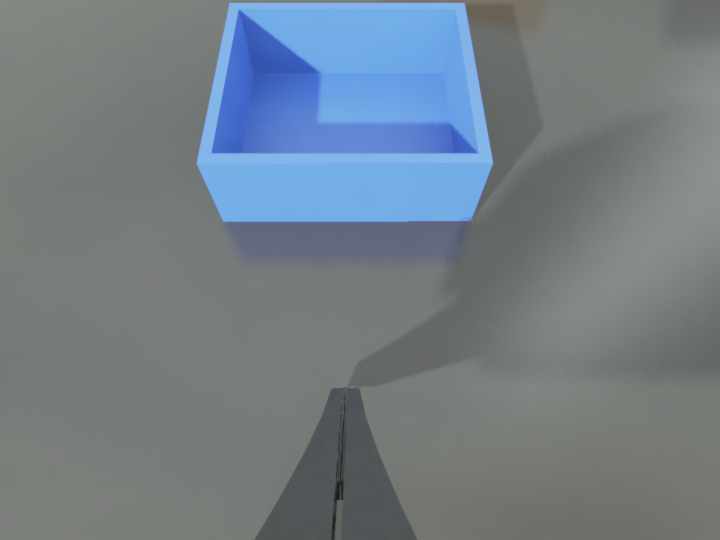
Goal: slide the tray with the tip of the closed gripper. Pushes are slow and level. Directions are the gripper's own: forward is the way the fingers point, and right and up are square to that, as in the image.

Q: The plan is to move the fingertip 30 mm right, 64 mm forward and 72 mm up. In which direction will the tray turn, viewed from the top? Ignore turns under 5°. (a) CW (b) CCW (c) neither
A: b

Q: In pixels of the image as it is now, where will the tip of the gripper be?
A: (425, 151)

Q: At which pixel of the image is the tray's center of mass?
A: (347, 118)

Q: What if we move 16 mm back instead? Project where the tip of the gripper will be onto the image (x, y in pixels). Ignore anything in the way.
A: (344, 422)

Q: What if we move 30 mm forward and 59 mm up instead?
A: (347, 188)

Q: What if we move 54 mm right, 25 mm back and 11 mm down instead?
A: (555, 482)

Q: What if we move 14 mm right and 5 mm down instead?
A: (392, 408)
